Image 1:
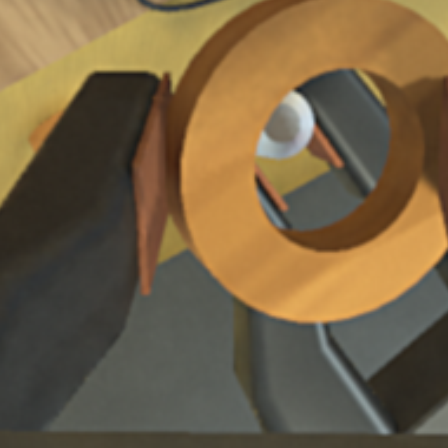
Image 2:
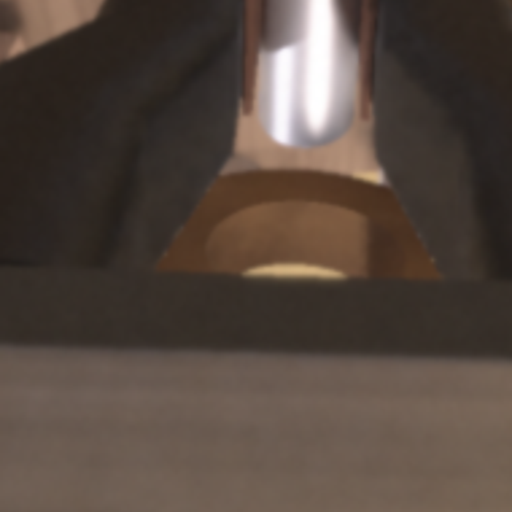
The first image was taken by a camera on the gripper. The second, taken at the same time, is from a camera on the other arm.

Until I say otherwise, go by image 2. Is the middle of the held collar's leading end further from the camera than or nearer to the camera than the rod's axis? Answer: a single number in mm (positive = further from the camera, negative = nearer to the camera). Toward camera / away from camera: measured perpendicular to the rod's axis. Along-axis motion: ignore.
-2
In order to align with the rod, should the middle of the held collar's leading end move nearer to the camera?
no
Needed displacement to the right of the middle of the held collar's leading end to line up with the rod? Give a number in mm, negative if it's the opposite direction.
-1
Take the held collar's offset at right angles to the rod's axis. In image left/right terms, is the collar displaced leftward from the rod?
No
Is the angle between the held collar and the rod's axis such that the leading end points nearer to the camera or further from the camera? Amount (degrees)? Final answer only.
17.9 degrees further
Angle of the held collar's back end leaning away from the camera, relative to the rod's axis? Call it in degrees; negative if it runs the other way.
-17.9
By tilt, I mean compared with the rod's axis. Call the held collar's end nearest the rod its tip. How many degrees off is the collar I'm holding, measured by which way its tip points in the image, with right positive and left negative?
2.9°
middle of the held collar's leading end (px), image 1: [312, 144]
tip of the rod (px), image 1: [281, 123]
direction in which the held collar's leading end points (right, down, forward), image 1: [-0.43, -0.15, 0.89]
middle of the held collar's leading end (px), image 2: [306, 252]
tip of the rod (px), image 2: [305, 128]
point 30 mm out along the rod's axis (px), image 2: [295, 352]
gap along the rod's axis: 13 mm
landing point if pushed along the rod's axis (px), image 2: [312, 148]
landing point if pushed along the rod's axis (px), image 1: [289, 142]
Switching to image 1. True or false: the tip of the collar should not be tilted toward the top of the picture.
True
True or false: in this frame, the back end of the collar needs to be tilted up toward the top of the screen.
True
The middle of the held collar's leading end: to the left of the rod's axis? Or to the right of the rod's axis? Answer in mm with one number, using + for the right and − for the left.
1
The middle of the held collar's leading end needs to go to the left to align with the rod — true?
yes
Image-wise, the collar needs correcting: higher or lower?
Higher
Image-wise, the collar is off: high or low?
Low
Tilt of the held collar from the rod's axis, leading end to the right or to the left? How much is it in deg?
13.1 degrees left
